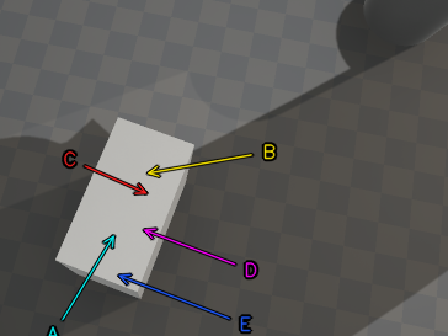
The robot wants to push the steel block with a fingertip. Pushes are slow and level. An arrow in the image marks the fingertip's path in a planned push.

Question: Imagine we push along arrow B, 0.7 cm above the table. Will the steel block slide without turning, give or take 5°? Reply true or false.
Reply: false
